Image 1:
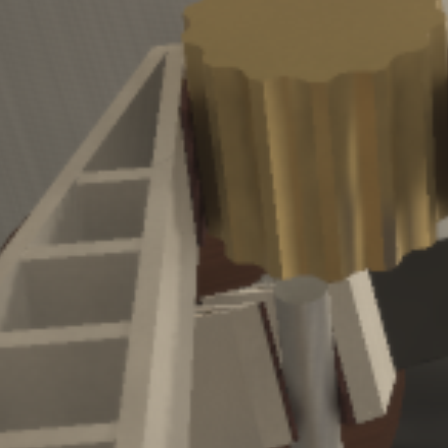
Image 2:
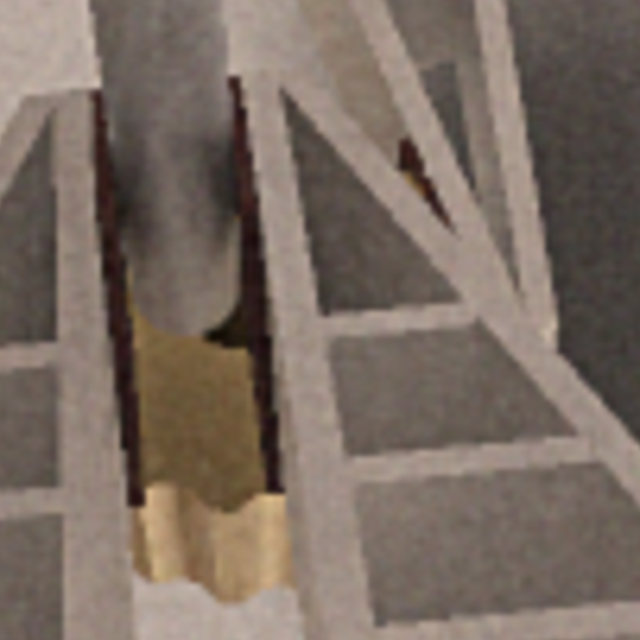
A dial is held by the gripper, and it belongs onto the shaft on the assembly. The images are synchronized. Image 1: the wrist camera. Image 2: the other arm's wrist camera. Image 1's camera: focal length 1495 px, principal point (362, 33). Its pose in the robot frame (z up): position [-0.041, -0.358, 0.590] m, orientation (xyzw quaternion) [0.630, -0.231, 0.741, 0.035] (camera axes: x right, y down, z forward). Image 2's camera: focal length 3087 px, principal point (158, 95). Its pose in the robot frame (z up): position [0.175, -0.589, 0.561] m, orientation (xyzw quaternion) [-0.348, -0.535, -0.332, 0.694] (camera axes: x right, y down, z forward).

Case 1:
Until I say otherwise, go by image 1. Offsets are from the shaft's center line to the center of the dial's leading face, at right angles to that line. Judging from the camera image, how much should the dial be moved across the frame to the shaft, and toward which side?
3.7 mm toward the left
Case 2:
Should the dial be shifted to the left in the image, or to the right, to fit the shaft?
It should be shifted to the left.
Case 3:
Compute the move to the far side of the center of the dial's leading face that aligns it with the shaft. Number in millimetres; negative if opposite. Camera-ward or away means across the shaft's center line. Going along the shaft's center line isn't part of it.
2.1
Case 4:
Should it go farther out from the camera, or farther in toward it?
Farther out from the camera, 2.1 mm.
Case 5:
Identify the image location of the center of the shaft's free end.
(300, 286)
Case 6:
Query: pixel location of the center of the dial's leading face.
(328, 204)
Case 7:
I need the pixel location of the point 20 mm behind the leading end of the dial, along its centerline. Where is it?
(315, 35)
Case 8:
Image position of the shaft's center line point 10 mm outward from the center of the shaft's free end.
(293, 211)
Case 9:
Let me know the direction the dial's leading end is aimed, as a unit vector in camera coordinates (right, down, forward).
[0.05, 0.87, 0.49]
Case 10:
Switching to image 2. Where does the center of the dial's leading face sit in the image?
(238, 299)
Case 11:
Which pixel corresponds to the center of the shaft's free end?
(184, 283)
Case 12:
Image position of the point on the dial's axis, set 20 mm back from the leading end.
(243, 401)
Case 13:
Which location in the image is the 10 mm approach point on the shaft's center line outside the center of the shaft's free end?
(190, 341)
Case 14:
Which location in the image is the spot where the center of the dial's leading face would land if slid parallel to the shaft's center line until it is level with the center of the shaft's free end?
(234, 227)
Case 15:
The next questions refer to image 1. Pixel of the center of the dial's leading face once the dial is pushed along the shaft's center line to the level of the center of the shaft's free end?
(336, 295)
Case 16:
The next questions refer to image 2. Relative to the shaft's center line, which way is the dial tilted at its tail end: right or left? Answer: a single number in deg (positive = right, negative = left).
0
